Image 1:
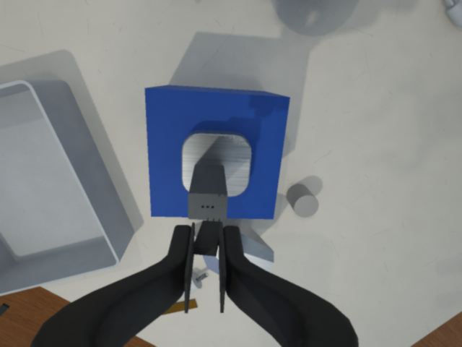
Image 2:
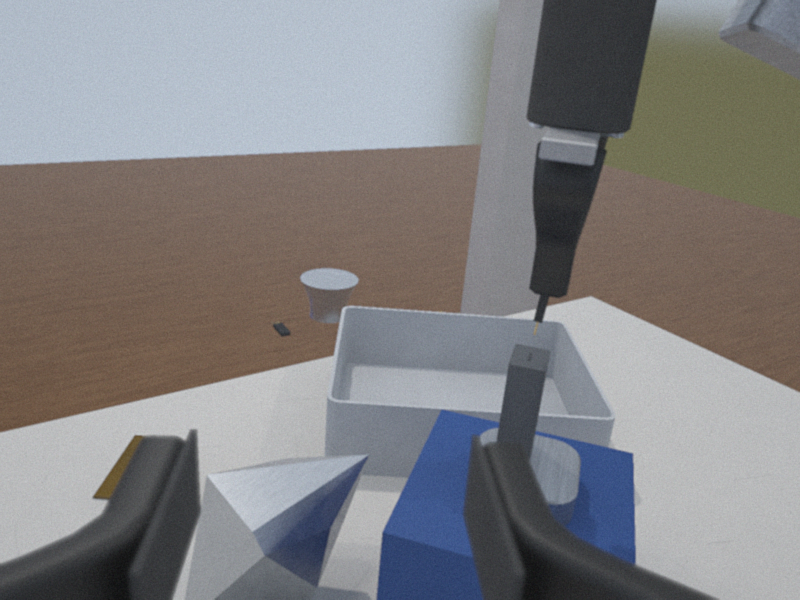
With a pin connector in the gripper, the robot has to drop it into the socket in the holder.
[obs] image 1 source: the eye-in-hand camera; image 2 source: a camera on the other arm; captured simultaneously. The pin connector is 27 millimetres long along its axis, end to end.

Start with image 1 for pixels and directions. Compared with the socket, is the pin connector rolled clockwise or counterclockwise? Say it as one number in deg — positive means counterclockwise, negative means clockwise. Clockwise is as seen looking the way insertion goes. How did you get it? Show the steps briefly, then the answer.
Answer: Across its leading end, its midline runs from [207, 218] to [220, 219]
Matched to the socket, that would run from [207, 218] to [220, 219]
So it's rolled about 0°
Answer: 0
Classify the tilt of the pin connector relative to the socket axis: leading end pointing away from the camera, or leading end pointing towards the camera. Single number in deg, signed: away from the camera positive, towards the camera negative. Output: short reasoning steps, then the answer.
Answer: If it were straight, the pin connector would be seen about 30° from end-on
It's seen about 26° from end-on
Its tail end leans 30 - 26 = 4° towards the camera, so its leading end points away from the camera
Answer: 4
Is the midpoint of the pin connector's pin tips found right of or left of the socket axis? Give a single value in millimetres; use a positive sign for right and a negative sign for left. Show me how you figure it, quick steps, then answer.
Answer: Leading end at [214, 219], socket at [207, 207]
Gap along the axis ≈ 12.2 mm
Pushed straight in, it lands at [213, 206]
Its miss has a component of 6.2 px right
Scale that way ≈ 1.98 px/mm
Offset = 6.2 / 1.98 = 3.1 mm
Answer: 3.1
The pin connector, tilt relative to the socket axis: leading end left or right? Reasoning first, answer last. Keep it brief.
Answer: Leading end at [214, 219]
20 mm back along its center line: [207, 241]
If it were straight, that would be at [214, 245]
The difference has a component of 6.8 px left
At about 2.58 px/mm, that's 6.8 / 2.58 = 2.6 mm
Its tail end leans asin(2.6 / 20) = 7° that way, so its leading end points right
Answer: Right
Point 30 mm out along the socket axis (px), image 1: [206, 242]
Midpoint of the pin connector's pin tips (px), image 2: [534, 332]
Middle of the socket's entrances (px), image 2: [530, 357]
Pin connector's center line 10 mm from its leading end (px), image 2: [541, 308]
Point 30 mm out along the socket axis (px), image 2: [542, 287]
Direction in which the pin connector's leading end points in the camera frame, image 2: [-0.20, 0.94, 0.28]
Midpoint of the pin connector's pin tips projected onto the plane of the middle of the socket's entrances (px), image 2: [530, 360]
